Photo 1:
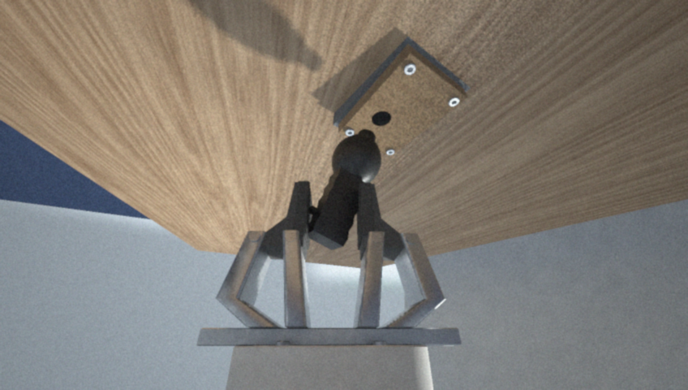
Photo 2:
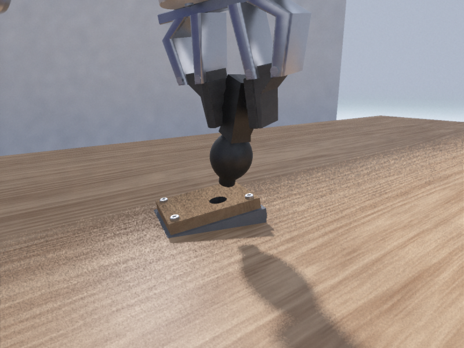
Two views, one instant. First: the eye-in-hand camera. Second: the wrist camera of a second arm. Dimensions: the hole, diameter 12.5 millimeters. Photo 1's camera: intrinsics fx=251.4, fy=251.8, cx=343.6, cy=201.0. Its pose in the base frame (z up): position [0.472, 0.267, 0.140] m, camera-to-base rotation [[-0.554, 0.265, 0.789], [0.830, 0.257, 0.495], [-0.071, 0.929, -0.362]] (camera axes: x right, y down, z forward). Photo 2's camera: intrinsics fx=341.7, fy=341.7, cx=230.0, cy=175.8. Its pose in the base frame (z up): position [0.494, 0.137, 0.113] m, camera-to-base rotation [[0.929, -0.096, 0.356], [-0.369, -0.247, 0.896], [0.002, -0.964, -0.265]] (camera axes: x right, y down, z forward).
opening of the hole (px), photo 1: (381, 118)
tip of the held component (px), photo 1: (367, 135)
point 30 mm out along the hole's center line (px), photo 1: (385, 156)
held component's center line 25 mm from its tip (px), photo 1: (354, 167)
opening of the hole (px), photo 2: (218, 200)
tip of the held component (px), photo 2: (226, 182)
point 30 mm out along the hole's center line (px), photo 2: (211, 159)
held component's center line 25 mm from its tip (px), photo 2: (232, 150)
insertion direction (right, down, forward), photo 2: [0.14, 0.94, 0.32]
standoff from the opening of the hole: 13.7 mm
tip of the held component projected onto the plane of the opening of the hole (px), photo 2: (229, 201)
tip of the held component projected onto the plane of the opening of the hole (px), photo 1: (365, 119)
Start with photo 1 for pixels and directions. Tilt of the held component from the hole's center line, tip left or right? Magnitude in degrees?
19.9 deg right
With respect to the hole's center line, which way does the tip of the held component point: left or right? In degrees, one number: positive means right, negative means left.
19.9
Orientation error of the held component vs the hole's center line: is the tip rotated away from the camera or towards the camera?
away
